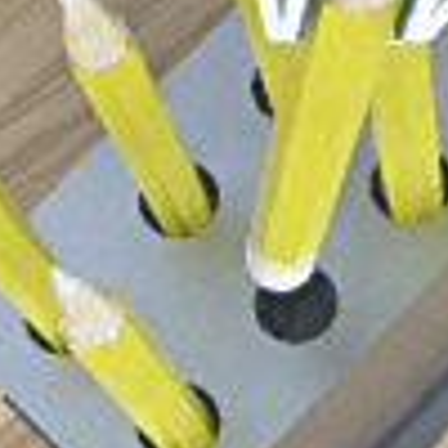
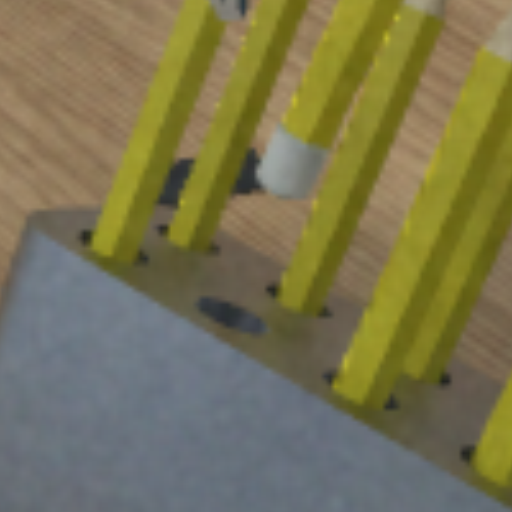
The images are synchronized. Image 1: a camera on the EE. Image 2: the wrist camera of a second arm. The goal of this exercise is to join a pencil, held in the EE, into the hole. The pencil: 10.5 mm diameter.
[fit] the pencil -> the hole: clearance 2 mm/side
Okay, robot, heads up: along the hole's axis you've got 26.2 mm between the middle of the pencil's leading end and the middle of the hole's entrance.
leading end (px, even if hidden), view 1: (279, 259)
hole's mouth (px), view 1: (295, 303)
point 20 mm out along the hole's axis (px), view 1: (281, 266)
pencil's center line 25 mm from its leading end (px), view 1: (293, 207)
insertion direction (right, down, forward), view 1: [0.21, 0.29, 0.94]
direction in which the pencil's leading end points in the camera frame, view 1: [0.00, 0.27, 0.96]
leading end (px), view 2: (280, 187)
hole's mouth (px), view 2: (231, 315)
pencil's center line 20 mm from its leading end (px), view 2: (325, 93)
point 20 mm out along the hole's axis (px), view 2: (272, 219)
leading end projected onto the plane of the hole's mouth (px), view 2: (227, 315)
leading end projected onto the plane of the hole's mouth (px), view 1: (298, 308)
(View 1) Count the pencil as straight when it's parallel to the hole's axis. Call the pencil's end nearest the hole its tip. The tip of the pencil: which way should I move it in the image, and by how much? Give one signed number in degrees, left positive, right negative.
-11°
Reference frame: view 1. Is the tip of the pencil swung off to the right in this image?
No.
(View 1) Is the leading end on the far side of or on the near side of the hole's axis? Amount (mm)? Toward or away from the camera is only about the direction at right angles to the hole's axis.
1.1 mm to the near side
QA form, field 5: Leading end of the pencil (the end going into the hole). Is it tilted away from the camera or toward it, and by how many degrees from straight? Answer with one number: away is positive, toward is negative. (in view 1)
5°
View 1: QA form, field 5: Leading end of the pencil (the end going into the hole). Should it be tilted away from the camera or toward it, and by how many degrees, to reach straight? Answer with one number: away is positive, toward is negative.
-5°
